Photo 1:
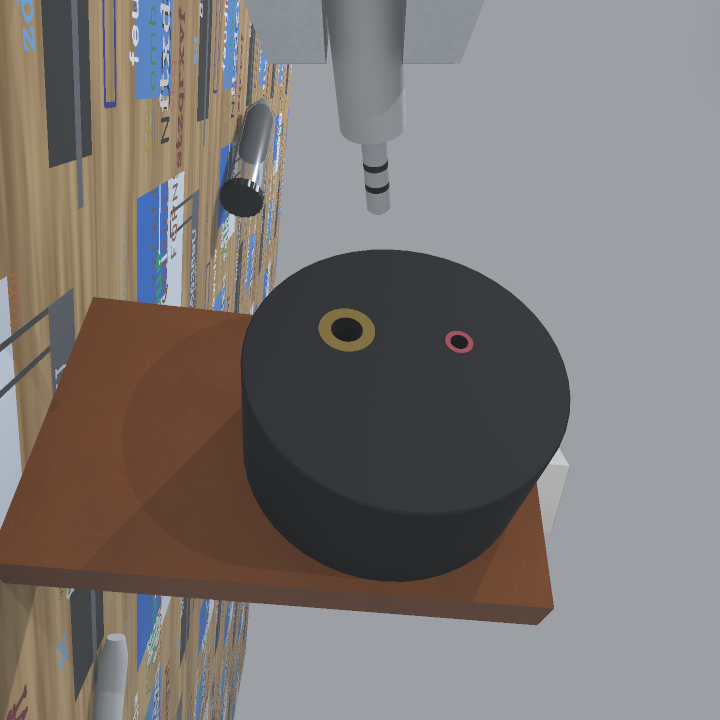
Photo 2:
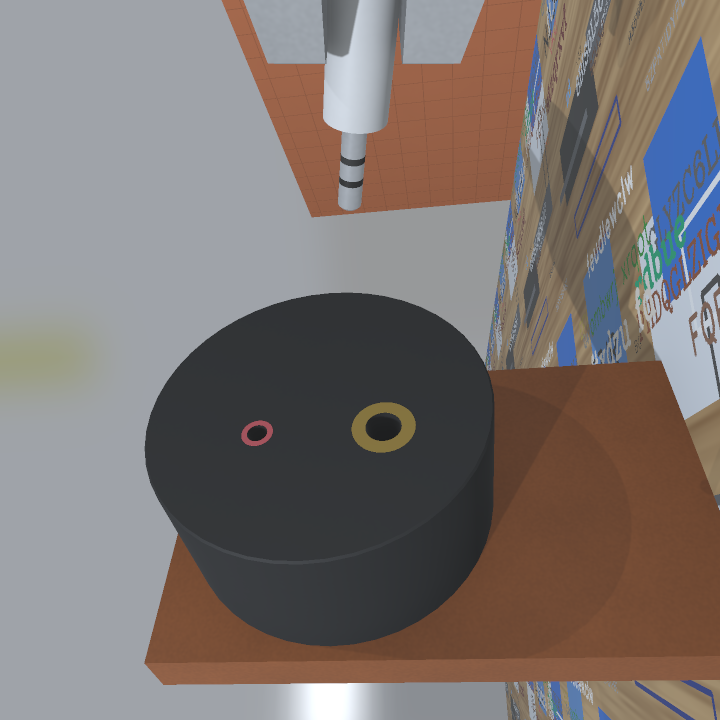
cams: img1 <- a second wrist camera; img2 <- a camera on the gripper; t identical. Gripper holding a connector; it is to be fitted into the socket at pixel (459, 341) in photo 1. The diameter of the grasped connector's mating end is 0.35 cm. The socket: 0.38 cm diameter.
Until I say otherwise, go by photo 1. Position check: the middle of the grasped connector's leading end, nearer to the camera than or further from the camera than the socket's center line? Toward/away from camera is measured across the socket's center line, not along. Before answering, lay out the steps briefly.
Photo 1: tip at (378, 209), socket at (459, 341)
Photo 2: tip at (349, 206), socket at (257, 433)
Let g be the gap along the axis, d the offset away from photo 1's camera, and s the offset to the right in photo 1
s ≈ -19.6 mm
In photo 1 it looks 14.7 mm out along the axis: 0.68 g + 0.73 d + 0.07 s = 14.7
In photo 2 it looks 27.0 mm out along the axis: 0.67 g - 0.6 d + 0.43 s = 27.0
Solving: g = 39.6 mm, d = -14.9 mm
Final answer: nearer

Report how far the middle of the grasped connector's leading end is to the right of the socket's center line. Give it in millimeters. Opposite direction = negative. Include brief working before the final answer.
Tip at (378, 209), socket at (459, 341)
Gap along the axis ≈ 39.6 mm
Pushed straight in, it lands at (350, 370)
Its miss has a component of 97.4 px to the left
Scale that way ≈ 4.97 px/mm
Offset = 97.4 / 4.97 = 19.6 mm
Final answer: -19.6

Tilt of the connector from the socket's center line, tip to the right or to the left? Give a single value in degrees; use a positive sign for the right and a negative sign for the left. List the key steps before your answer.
Tip at (378, 209)
20 mm back along its center line: (369, 83)
If it were straight, that would be at (401, 85)
The difference has a component of 30.7 px to the left
At about 7.8 px/mm, that's 30.7 / 7.8 = 3.9 mm
Its tail end leans asin(3.9 / 20) = 11° that way, so its tip points to the right
Final answer: 11
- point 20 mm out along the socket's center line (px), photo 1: (484, 272)
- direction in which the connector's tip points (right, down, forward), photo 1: [0.08, 0.63, 0.77]
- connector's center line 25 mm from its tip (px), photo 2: (361, 34)
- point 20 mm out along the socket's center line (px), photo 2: (228, 356)
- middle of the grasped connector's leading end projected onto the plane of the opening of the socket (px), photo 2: (378, 384)
